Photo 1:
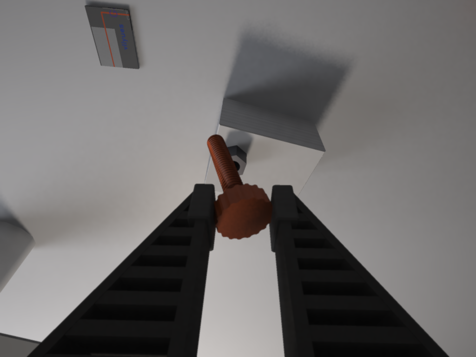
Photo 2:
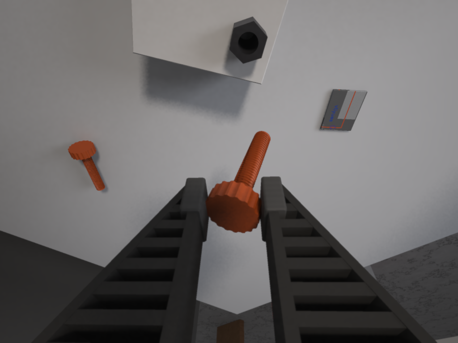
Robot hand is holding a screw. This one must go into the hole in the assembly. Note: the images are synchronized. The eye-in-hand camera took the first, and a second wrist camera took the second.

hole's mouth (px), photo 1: x=232, y=166
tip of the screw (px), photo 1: x=215, y=141
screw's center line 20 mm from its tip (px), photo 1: x=225, y=167
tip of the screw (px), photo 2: x=262, y=137
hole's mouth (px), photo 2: x=248, y=43
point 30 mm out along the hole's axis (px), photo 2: x=250, y=64
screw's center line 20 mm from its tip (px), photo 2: x=251, y=163
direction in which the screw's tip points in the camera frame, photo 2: [0.31, -0.65, 0.69]
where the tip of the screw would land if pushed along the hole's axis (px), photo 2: x=258, y=112
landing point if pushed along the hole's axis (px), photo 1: x=219, y=115
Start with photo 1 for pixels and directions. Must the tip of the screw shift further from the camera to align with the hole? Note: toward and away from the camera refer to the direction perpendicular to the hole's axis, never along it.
yes
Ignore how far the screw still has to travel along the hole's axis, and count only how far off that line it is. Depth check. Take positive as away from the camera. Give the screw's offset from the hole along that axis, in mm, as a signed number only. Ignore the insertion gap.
-33.1
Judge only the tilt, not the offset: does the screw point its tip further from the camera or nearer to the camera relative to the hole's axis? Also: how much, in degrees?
3° further
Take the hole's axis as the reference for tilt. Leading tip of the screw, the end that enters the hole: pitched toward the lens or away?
Away
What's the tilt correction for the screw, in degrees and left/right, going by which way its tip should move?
17° right
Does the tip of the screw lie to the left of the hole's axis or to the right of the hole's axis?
left
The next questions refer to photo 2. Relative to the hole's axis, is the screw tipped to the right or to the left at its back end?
left
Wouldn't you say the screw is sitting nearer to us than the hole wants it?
No
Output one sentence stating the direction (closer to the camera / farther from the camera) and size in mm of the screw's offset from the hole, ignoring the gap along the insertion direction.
The screw is 34.7 mm farther from the camera.
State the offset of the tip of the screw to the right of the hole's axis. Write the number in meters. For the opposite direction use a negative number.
0.0006
